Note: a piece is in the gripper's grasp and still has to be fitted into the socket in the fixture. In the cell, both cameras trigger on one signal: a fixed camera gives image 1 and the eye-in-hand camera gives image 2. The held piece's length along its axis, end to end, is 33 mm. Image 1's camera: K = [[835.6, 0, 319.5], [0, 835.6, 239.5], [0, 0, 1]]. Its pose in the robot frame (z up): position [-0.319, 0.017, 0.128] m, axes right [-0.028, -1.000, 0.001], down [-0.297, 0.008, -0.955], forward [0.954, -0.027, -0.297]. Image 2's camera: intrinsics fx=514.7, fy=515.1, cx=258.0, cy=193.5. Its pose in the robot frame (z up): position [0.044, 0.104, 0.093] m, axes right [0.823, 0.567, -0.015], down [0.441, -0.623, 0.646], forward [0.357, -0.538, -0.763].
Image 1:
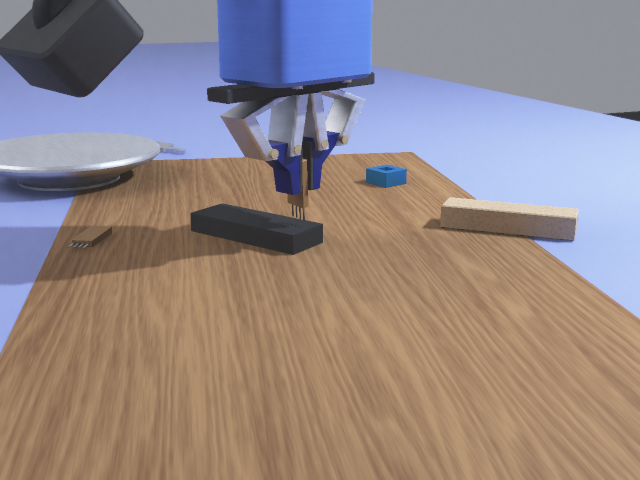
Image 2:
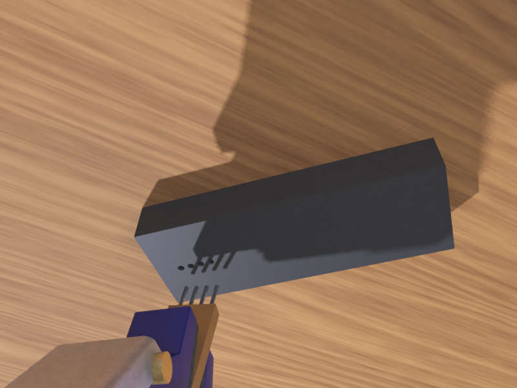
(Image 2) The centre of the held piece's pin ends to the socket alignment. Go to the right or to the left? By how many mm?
2.1 mm left
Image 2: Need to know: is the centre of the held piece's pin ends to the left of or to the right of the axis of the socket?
Right
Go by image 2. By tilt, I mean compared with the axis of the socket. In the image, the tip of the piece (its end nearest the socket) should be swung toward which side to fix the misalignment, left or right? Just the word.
left
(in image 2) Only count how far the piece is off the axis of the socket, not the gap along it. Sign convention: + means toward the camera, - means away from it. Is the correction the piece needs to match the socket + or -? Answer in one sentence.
The correction is +.
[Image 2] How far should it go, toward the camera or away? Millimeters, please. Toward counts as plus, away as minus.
+4.1 mm
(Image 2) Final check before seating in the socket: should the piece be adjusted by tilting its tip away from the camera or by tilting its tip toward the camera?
It should be adjusted by tilting its tip 6° toward the camera.
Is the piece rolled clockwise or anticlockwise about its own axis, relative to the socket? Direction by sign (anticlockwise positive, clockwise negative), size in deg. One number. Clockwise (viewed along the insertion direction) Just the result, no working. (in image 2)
-7
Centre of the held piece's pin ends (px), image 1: (298, 218)
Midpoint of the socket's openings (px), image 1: (293, 225)
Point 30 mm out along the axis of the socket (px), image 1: (292, 167)
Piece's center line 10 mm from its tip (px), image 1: (297, 200)
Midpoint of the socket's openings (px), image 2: (195, 265)
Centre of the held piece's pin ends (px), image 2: (201, 287)
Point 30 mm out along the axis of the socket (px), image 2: (179, 381)
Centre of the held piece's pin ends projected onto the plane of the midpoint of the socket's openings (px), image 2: (203, 277)
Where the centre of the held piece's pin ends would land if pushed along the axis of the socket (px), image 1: (298, 223)
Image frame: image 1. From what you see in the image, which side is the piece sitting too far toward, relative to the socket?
The right
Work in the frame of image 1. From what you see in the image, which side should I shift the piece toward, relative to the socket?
The left
